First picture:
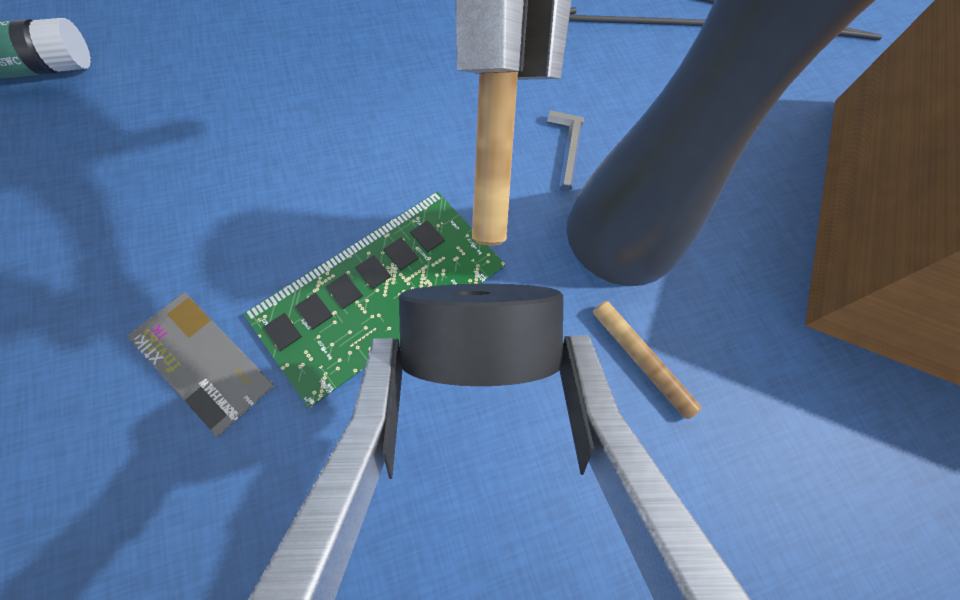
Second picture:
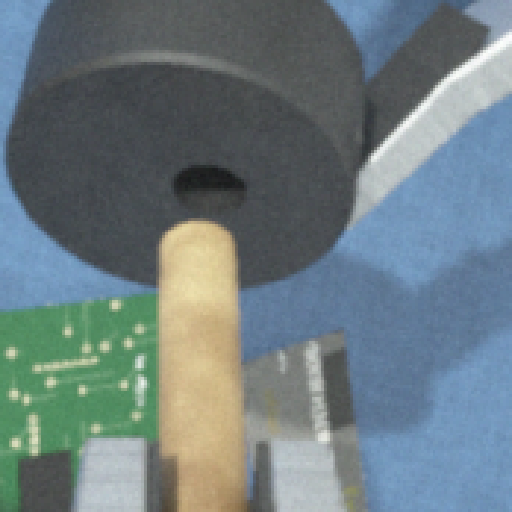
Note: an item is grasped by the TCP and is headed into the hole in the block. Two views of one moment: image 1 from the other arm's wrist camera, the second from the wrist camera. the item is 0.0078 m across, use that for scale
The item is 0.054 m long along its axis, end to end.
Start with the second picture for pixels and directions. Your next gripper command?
Tilt the item's rear end 7° to the left and 11° further from the camera, pivoting on its tip. Shift the item 5.0 mm further from the camera. Then guide it straight in.
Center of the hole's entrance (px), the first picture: (472, 292)
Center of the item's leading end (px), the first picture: (488, 242)
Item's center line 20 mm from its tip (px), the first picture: (494, 149)
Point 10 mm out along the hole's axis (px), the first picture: (472, 250)
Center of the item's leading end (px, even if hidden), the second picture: (197, 245)
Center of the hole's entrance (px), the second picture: (209, 190)
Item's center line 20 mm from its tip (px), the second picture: (201, 385)
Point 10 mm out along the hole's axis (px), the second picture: (198, 260)
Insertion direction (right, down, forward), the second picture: [0.13, -0.80, 0.59]
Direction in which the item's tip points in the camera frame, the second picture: [-0.02, -0.68, 0.73]
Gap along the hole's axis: 12.0 mm
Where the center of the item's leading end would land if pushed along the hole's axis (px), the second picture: (211, 159)
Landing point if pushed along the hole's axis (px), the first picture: (489, 294)

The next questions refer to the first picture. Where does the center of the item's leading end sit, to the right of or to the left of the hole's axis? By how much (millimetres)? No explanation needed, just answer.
3.8 mm right

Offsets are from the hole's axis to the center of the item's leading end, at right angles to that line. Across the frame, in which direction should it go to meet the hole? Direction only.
left

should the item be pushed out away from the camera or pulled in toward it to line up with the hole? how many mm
pushed out away from the camera, 3.2 mm

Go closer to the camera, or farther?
Farther.
